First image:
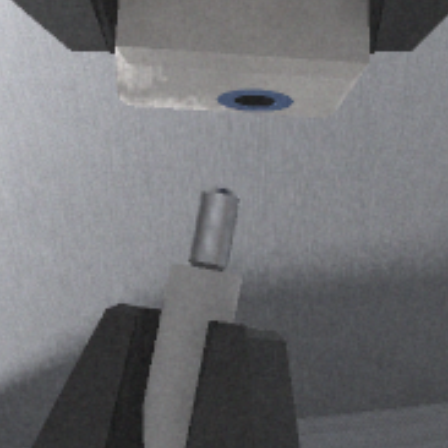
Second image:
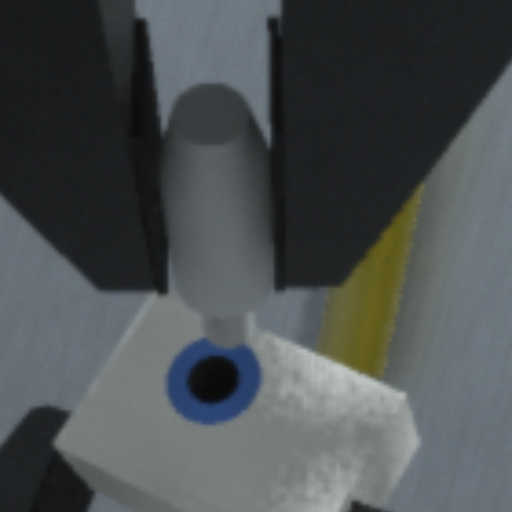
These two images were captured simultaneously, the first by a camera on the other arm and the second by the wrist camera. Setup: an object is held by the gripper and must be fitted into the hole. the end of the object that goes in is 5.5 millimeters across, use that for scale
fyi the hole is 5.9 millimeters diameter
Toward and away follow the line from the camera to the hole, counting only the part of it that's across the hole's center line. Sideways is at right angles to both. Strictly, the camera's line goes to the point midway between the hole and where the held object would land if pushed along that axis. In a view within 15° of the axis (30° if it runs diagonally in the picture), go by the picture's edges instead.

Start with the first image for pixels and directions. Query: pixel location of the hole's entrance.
[255, 100]
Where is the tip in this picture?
[221, 189]
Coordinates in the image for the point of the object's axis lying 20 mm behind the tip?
[193, 337]
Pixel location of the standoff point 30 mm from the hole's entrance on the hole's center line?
[247, 320]
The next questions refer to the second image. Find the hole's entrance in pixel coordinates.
[213, 379]
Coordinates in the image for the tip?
[229, 328]
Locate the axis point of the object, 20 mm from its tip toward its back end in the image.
[220, 224]
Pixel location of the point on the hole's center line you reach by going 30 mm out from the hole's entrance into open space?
[140, 247]
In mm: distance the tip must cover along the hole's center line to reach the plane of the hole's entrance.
12.4 mm
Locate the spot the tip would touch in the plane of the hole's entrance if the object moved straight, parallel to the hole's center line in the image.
[253, 377]
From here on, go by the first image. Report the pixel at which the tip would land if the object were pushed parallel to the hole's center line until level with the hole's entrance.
[225, 103]
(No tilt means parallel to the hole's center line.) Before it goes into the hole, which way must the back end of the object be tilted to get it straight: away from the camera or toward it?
The back end must be tilted 6° toward the camera.
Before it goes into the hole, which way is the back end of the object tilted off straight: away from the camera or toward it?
The back end is tilted 6° away from the camera.
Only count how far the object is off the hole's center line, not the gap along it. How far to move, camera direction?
1.8 mm toward the camera.
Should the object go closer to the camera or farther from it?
Closer
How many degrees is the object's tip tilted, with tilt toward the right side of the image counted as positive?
8°
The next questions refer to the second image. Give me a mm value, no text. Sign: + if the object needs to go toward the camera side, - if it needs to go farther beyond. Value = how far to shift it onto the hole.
-2.1
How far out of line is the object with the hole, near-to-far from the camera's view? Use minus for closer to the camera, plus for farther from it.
-2.1 mm
